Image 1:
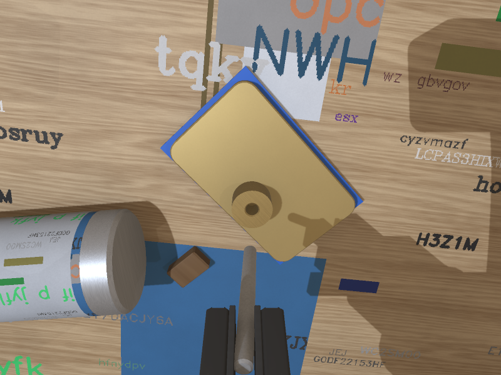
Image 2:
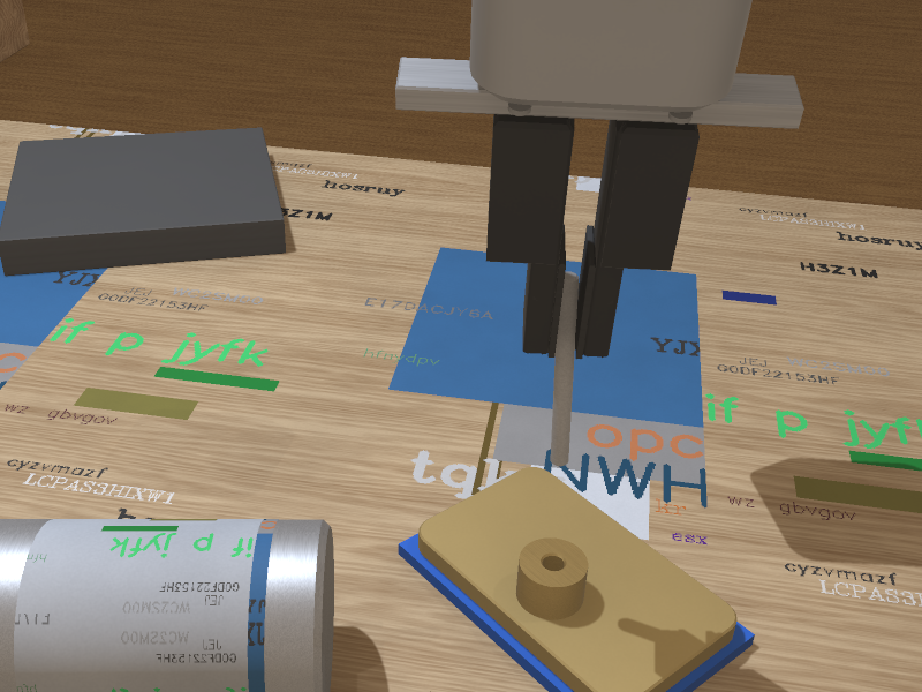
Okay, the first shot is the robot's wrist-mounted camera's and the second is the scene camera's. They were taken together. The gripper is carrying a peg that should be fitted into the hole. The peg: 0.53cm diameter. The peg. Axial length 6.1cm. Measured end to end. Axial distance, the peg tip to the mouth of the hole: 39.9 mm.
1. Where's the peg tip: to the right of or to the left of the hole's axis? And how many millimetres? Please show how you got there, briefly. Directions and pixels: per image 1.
Tip at (250, 250), hole at (252, 209)
Gap along the axis ≈ 39.9 mm
Pushed straight in, it lands at (249, 210)
Its miss has a component of 3.0 px to the left
Scale that way ≈ 1.91 px/mm
Offset = 3.0 / 1.91 = 1.6 mm
So: 1.6 mm left
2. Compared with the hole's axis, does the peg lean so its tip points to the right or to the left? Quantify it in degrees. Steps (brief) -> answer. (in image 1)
Tip at (250, 250)
50 mm back along its center line: (245, 336)
If it were straight, that would be at (252, 340)
The difference has a component of 7.3 px to the left
At about 3.47 px/mm, that's 7.3 / 3.47 = 2.1 mm
Its rear end leans asin(2.1 / 50) = 2° that way, so its tip points to the right
So: 2 degrees right
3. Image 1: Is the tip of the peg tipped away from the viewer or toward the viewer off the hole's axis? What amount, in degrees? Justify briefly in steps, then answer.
Tip at (250, 250)
50 mm back along its center line: (245, 336)
If it were straight, that would be at (252, 340)
The difference has a component of 4.0 px toward the viewer
At about 2.71 px/mm, that's 4.0 / 2.71 = 1.5 mm
Its rear end leans asin(1.5 / 50) = 2° that way, so its tip points away from the viewer
So: 2 degrees away
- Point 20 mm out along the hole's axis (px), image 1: (252, 227)
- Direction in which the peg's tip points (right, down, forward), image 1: [0.04, -0.33, 0.94]
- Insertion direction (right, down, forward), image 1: [0.00, -0.36, 0.93]
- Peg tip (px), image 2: (559, 462)
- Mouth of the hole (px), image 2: (553, 561)
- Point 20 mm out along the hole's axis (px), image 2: (558, 513)
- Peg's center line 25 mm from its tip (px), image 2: (563, 390)
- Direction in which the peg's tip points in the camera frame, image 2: [0.01, 0.85, 0.52]
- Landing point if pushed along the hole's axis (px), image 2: (548, 562)
